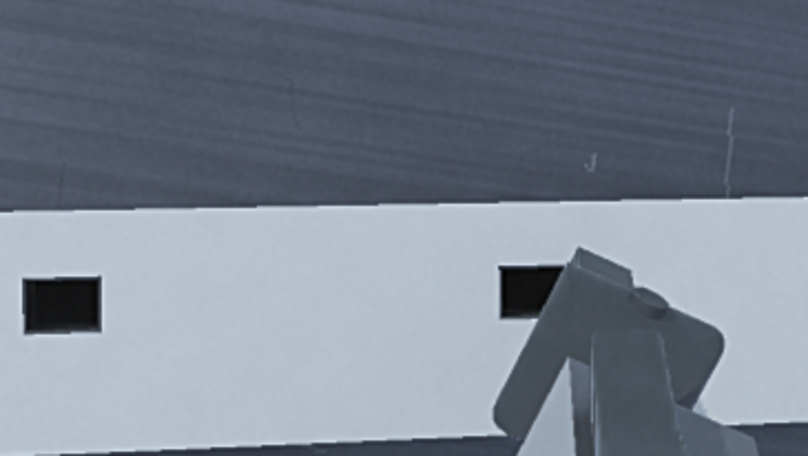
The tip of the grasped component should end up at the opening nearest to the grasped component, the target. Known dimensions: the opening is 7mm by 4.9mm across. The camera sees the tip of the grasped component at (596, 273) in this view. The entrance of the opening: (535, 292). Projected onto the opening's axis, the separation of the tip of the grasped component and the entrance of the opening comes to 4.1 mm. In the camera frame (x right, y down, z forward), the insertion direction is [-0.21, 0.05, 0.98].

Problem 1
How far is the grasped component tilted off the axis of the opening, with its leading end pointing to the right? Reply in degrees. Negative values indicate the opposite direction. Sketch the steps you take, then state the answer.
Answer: Leading end at (596, 273)
10 mm back along its center line: (600, 310)
If it were straight, that would be at (619, 276)
The difference has a component of 17.6 px to the left
At about 9.89 px/mm, that's 17.6 / 9.89 = 1.8 mm
Its rear end leans asin(1.8 / 10) = 10° that way, so its leading end points to the right
So: 10

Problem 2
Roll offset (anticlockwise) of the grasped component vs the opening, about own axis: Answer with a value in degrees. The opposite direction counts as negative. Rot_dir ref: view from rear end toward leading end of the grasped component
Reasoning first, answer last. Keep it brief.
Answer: Across its leading end, its midline runs from (569, 261) to (622, 285)
Matched to the opening, that would run from (566, 273) to (625, 274)
So it's rolled about 25° clockwise
So: -25

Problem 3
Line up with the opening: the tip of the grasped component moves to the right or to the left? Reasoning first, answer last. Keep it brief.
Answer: Leading end at (596, 273), opening at (535, 292)
Gap along the axis ≈ 4.1 mm
Pushed straight in, it lands at (587, 272)
Its miss has a component of 52.0 px to the right
Scale that way ≈ 9.29 px/mm
Offset = 52.0 / 9.29 = 5.6 mm
So: left

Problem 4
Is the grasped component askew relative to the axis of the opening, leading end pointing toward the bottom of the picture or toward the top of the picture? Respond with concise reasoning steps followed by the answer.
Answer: Leading end at (596, 273)
10 mm back along its center line: (600, 310)
If it were straight, that would be at (619, 276)
The difference has a component of 34.8 px toward the bottom of the picture
At about 10.21 px/mm, that's 34.8 / 10.21 = 3.4 mm
Its rear end leans asin(3.4 / 10) = 20° that way, so its leading end points toward the top of the picture
So: up

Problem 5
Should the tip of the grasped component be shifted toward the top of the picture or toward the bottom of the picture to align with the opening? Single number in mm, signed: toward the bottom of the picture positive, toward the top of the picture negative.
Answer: 2.0

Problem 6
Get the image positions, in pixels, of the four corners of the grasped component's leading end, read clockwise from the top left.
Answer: (578, 245), (631, 268), (613, 301), (560, 278)

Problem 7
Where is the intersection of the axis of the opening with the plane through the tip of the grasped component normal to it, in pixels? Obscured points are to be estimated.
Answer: (543, 293)
